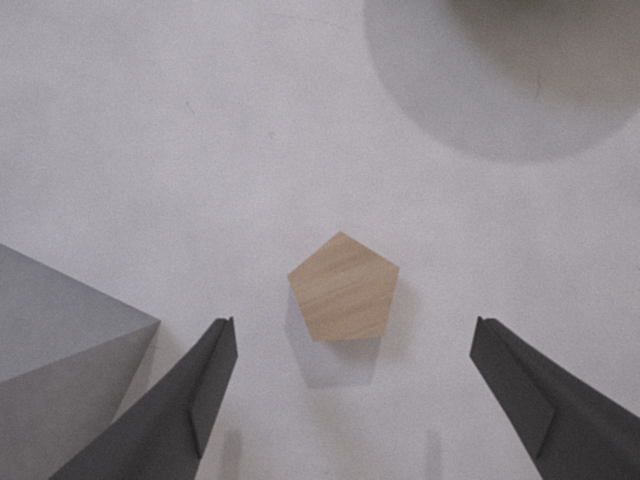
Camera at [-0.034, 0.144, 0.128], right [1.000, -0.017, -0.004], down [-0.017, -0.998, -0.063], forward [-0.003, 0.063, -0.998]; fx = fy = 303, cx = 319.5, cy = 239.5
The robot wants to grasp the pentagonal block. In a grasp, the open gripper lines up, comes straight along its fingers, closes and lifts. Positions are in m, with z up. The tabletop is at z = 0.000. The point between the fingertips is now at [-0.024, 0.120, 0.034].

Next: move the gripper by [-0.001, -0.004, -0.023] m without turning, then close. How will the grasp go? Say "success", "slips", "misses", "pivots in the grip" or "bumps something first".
success

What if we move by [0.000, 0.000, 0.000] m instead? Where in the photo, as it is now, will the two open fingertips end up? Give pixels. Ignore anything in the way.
[235, 335] and [473, 335]

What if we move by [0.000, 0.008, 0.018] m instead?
[215, 321] and [508, 321]
